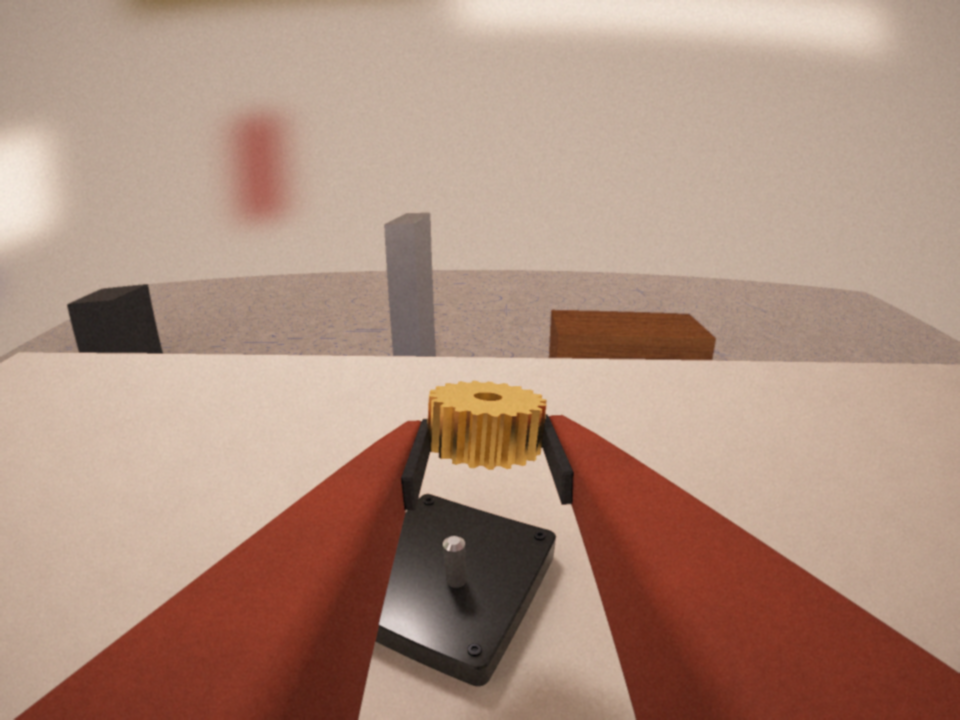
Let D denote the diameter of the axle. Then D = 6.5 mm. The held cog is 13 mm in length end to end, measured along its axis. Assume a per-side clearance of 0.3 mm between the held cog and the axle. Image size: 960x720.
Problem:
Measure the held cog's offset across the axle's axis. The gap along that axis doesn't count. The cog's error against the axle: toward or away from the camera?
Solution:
Toward
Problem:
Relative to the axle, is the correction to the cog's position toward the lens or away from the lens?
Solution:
Away from the lens
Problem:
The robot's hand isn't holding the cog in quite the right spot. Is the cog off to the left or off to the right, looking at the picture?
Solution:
It's off to the right.
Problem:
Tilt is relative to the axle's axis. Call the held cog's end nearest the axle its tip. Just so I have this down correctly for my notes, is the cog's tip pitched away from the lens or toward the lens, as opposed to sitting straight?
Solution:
Toward
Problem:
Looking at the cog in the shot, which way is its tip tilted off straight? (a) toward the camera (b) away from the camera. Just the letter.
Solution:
a
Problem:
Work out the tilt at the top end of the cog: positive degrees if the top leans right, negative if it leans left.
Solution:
+5°
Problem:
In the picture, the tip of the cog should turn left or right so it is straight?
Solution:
right
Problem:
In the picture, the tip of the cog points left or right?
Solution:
left
